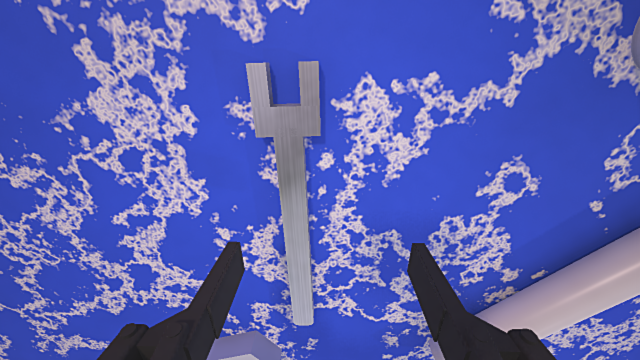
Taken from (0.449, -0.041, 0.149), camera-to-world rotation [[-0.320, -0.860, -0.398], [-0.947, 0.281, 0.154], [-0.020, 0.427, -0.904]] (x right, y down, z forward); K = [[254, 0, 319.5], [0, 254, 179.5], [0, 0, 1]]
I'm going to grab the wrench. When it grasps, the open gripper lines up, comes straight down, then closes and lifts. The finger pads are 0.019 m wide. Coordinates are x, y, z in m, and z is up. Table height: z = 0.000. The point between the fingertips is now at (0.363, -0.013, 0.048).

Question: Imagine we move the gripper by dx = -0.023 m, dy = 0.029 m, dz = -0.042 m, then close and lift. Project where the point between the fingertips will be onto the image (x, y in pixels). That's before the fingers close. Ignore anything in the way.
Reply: (296, 249)

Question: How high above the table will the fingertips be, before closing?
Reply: 0.007 m

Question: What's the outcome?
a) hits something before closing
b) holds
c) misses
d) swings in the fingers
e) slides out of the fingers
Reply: b

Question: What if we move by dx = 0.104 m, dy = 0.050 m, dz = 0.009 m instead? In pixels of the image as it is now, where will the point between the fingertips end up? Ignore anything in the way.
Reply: (95, 87)

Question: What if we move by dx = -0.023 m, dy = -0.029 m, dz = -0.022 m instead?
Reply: (382, 248)
